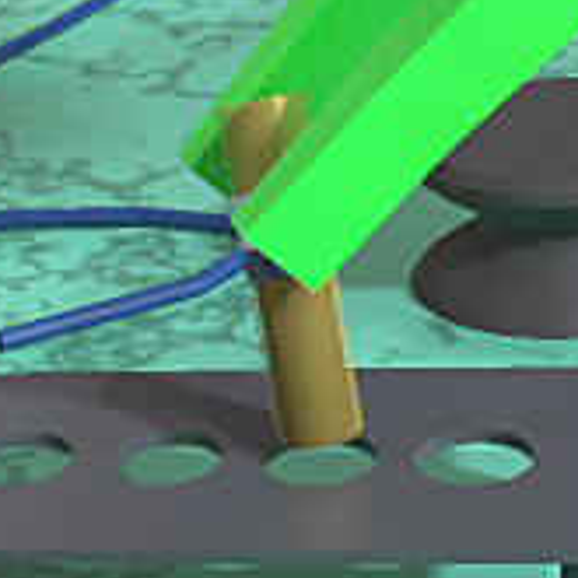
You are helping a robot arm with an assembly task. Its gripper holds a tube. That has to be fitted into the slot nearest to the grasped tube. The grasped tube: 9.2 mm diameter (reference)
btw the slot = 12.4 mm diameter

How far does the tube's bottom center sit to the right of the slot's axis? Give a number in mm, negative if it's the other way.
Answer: 0.4
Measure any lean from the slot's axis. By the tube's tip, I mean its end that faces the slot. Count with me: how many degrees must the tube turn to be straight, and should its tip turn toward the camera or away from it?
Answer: 17.6 degrees, away from the camera.
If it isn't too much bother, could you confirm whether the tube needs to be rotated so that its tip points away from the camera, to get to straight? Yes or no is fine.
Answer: Yes
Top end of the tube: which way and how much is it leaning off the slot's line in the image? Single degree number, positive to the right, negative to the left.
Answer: -5.7°
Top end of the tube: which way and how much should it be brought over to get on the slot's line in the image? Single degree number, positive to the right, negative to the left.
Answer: 5.7°
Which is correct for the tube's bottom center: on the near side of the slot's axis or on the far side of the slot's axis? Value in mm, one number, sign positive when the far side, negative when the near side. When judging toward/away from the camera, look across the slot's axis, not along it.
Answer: 1.0
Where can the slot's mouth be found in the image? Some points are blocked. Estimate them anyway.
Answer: [318, 457]
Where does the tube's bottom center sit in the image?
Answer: [321, 440]
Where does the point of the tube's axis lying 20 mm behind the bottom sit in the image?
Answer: [287, 251]
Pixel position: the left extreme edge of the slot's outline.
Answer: [260, 461]
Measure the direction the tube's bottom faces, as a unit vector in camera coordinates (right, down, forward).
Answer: [0.18, 0.95, 0.26]
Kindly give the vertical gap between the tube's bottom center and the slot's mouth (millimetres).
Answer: 1.5
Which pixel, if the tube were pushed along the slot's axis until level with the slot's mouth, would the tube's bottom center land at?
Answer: [322, 452]
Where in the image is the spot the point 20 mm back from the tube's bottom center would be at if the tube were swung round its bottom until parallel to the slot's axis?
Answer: [307, 262]
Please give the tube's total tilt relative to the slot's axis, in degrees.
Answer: 18.4
